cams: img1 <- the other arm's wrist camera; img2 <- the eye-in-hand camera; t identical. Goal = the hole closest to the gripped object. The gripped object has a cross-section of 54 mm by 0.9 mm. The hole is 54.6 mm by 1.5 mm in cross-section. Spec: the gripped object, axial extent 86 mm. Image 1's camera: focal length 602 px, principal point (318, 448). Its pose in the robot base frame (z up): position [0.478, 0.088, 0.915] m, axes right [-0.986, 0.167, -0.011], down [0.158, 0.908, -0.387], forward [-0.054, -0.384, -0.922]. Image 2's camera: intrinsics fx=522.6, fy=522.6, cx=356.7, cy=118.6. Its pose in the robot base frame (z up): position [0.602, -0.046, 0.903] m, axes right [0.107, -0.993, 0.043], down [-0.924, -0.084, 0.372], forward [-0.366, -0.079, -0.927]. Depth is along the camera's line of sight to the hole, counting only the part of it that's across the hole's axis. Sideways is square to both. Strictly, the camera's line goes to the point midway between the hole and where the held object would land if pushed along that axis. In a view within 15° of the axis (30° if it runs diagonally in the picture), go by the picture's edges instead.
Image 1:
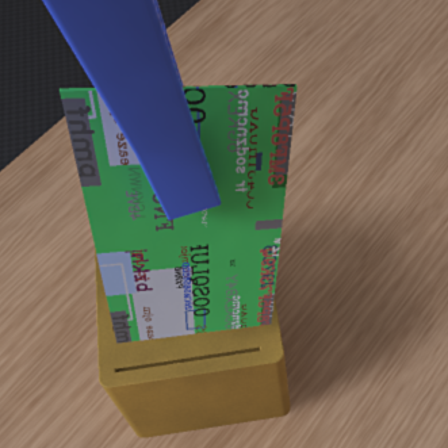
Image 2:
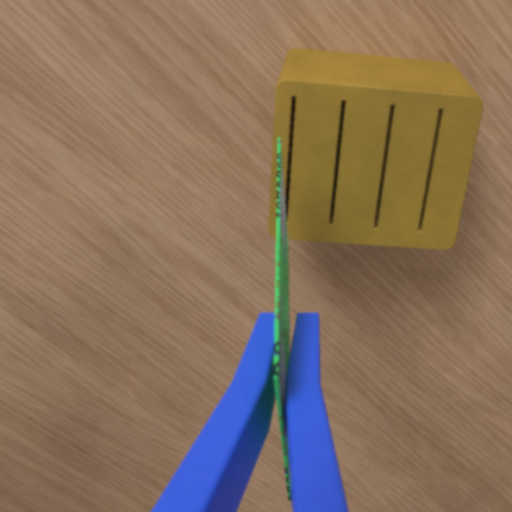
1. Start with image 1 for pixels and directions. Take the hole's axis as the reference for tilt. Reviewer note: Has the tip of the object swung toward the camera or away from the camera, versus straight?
The tip has swung 3.3° toward the camera.
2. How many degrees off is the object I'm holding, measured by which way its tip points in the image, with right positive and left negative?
-10.7°
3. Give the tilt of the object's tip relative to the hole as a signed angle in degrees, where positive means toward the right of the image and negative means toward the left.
-10.7°
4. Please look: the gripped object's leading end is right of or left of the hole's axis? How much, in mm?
6 mm right
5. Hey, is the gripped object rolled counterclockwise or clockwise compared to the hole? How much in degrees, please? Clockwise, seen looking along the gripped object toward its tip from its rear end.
6.0° counterclockwise
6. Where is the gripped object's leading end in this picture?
(196, 332)
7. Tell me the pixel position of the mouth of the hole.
(188, 359)
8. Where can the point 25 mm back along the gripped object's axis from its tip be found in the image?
(193, 281)
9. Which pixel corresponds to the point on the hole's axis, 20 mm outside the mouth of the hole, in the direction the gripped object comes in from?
(176, 328)
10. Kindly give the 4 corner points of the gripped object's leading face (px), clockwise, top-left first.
(120, 341), (266, 323), (267, 325), (121, 343)
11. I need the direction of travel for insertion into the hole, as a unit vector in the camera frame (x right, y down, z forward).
[0.01, 0.39, 0.92]
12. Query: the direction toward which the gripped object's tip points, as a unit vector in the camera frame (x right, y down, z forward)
[-0.14, 0.49, 0.86]
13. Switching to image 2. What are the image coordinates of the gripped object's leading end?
(283, 198)
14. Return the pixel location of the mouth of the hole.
(289, 162)
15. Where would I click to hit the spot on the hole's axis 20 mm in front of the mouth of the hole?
(285, 187)
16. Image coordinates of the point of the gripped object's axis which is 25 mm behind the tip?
(283, 248)
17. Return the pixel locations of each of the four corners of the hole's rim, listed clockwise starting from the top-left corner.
(291, 98), (295, 99), (287, 220), (283, 220)
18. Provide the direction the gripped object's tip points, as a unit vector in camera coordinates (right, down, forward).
[-0.12, -0.53, 0.84]
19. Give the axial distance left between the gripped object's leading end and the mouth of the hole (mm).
17
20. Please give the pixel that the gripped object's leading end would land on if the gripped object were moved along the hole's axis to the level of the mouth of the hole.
(287, 176)
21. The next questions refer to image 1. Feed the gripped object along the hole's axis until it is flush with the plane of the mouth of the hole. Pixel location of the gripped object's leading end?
(204, 357)
